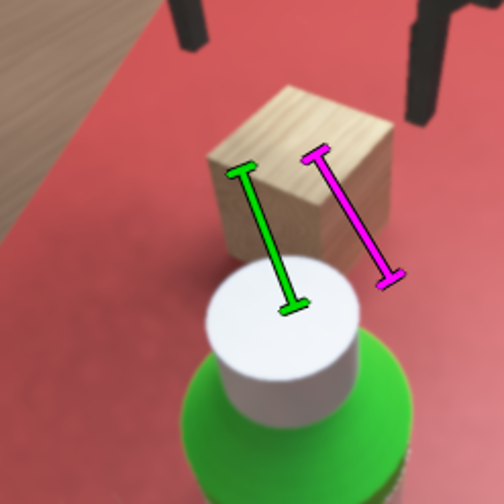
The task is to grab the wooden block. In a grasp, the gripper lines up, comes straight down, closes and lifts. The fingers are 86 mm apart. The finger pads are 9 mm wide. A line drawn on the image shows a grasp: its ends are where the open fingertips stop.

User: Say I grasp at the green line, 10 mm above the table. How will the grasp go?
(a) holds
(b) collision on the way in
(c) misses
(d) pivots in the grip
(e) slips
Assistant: e
